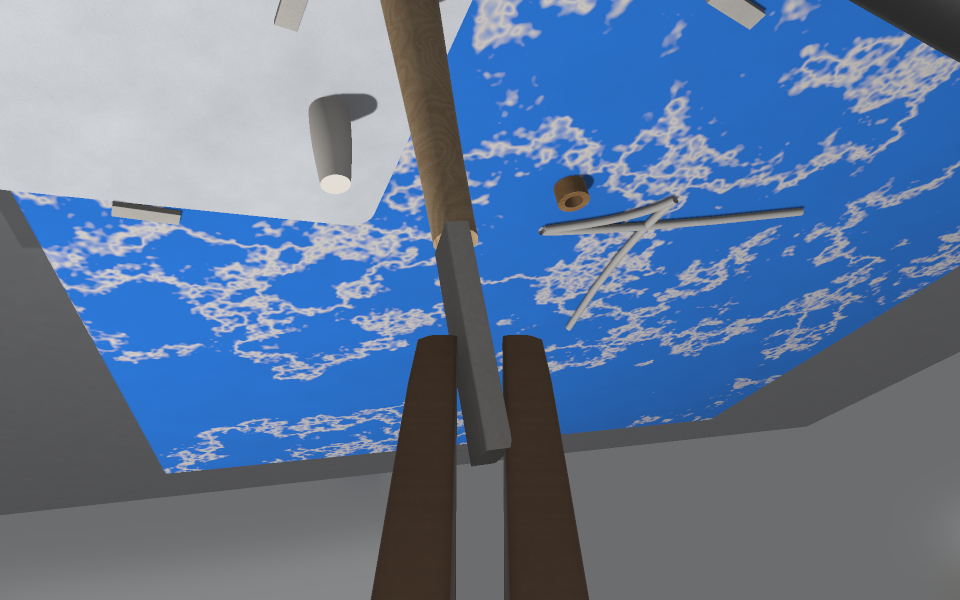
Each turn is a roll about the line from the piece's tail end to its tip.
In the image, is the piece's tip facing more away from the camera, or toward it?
away
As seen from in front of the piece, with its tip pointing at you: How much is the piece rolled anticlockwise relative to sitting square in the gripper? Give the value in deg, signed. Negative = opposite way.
14
